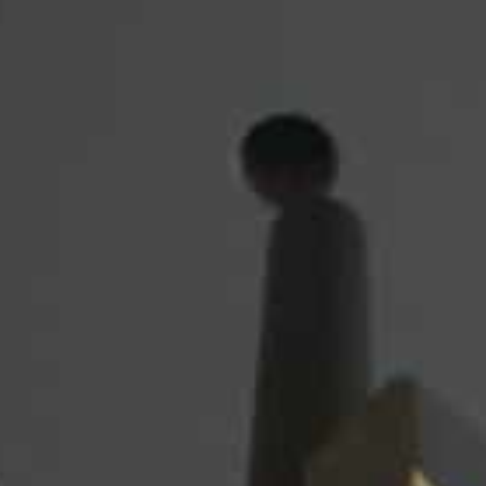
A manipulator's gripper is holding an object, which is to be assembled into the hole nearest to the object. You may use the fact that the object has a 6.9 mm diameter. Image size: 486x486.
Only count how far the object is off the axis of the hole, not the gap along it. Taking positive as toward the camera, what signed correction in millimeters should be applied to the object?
-2.6 mm

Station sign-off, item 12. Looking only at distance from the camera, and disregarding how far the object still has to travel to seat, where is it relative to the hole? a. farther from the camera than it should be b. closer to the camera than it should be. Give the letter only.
b

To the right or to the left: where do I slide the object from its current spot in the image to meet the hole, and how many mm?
To the left, 2.7 mm
